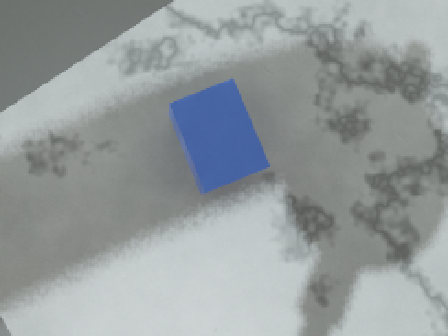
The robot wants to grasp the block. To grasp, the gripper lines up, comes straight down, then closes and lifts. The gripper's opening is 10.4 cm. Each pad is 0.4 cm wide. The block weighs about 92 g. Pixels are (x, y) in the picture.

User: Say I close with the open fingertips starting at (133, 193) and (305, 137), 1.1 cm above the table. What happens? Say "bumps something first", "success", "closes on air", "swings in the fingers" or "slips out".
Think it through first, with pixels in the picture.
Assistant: Way in: clear.
The fingers overlap it by 4.4 cm from their tips.
Width at the pads: 3.6 cm
Once gripped, the pads press on it head-on.
Weight: about 92 g
Center of mass: (216, 138), 1.5 cm horizontally from the middle of where it's gripped
The pads can hold that.
Answer: success
